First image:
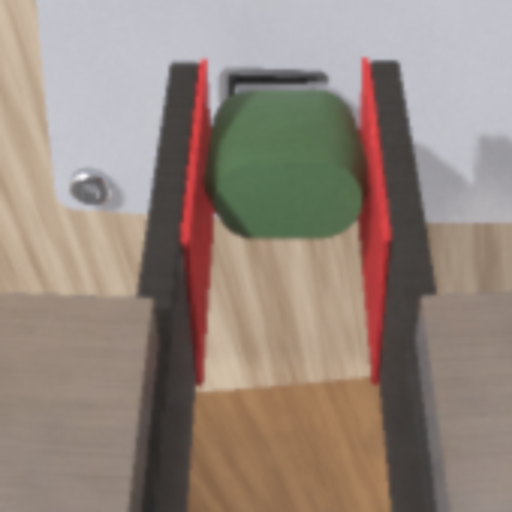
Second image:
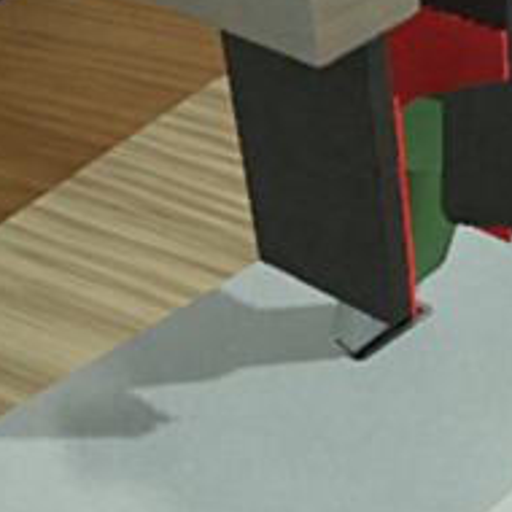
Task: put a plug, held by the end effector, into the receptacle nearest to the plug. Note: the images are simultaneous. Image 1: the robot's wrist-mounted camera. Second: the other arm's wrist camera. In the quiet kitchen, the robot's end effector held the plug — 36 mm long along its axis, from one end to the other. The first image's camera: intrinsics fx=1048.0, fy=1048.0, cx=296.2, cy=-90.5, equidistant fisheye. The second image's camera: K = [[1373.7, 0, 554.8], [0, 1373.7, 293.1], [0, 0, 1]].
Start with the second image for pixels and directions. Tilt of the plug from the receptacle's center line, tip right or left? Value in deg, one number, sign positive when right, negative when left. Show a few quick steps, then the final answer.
Tip at x=372, y=318
30 mm back along its center line: x=416, y=167
If it were straight, that would be at x=348, y=121
The difference has a component of 61.2 px right
At about 8.61 px/mm, that's 61.2 / 8.61 = 7.1 mm
Its tail end leans asin(7.1 / 30) = 14° that way, so its tip points left
Answer: -14

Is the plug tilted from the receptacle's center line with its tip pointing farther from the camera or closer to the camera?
farther

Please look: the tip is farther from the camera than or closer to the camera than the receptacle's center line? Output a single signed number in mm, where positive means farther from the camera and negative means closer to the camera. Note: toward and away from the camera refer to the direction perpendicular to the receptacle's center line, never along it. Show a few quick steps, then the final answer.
The second image: tip at x=372, y=318, receptacle at x=380, y=326
The first image: tip at x=281, y=99, receptacle at x=273, y=90
Let g be the gap along the axis, d the offset away from the second image's camera, and s the offset to the right in the second image
s ≈ -1.0 mm
In the second image it looks 1.1 mm out along the axis: 0.78 g + 0.62 d = 1.1
In the first image it looks 1.1 mm across the axis (right is positive): -0.67 d - 0.74 s = 1.1
Solving: g = 1.8 mm, d = -0.5 mm
Answer: -0.5
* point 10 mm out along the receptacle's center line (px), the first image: x=273, y=138
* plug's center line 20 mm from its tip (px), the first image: x=284, y=149
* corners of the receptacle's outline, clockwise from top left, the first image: x=227, y=73, x=320, y=77, x=318, y=105, x=226, y=102
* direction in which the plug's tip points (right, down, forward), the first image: [-0.03, -0.10, 0.99]
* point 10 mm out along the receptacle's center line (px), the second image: x=373, y=265
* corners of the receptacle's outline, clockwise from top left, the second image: x=334, y=341, x=400, y=297, x=426, y=310, x=359, y=356
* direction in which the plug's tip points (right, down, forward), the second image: [-0.27, 0.60, 0.76]
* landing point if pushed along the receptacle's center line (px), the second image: x=374, y=329
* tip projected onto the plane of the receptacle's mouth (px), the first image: x=281, y=91
